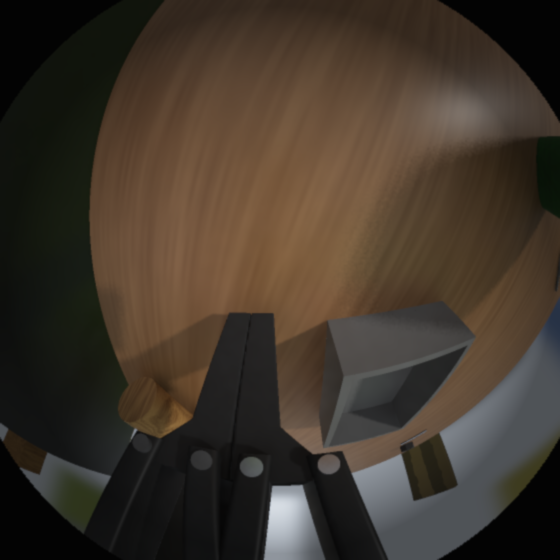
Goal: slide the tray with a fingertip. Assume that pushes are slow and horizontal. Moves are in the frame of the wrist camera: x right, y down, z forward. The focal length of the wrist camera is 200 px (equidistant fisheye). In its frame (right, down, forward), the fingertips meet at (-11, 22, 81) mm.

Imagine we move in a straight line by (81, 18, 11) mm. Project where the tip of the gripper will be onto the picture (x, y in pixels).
(405, 350)

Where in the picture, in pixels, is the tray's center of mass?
(377, 388)

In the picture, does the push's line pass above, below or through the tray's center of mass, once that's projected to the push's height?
Above it

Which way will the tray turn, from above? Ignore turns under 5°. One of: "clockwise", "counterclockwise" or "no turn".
clockwise

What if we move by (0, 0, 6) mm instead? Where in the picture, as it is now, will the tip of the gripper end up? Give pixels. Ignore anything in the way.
(254, 328)
